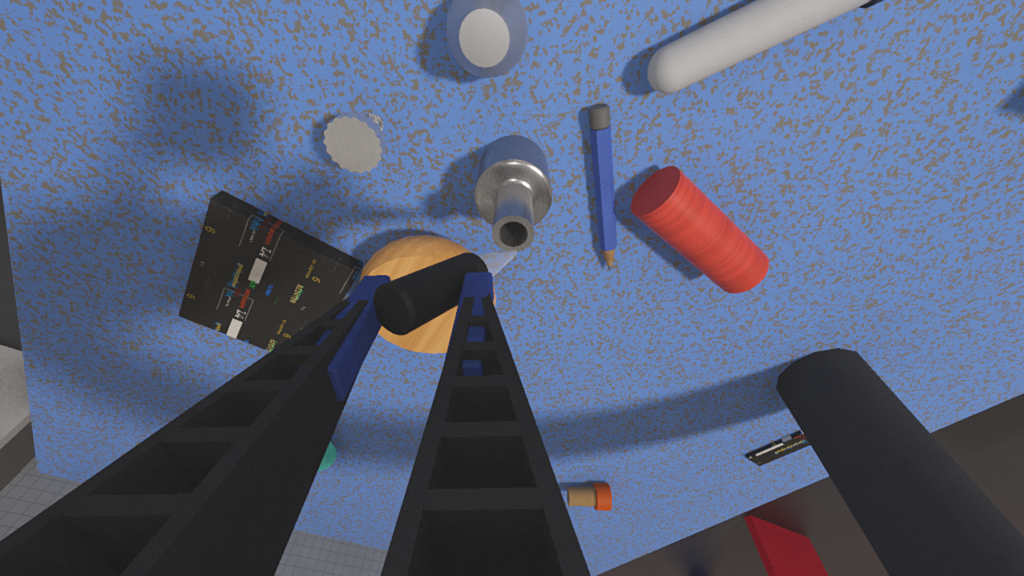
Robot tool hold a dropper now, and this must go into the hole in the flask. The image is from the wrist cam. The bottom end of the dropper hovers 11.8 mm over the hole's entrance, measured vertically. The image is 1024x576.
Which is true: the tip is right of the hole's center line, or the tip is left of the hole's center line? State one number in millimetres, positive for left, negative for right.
-0.6
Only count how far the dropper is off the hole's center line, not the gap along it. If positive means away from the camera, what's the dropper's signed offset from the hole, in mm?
+0.7 mm
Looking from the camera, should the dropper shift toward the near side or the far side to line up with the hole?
Near side
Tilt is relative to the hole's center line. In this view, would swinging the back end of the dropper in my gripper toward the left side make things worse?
Yes
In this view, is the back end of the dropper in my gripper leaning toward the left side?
Yes
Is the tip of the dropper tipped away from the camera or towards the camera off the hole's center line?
Away
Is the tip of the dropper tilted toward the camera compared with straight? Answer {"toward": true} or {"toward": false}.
{"toward": false}
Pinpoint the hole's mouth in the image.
[513, 234]
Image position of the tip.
[514, 252]
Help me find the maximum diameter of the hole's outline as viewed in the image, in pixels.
29
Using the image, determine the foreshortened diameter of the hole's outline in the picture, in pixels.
25
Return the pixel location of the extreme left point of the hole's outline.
[498, 234]
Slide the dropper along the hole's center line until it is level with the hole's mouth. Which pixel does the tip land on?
[514, 235]
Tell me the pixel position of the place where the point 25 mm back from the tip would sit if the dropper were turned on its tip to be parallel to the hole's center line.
[514, 295]
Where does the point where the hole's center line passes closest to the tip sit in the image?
[513, 251]
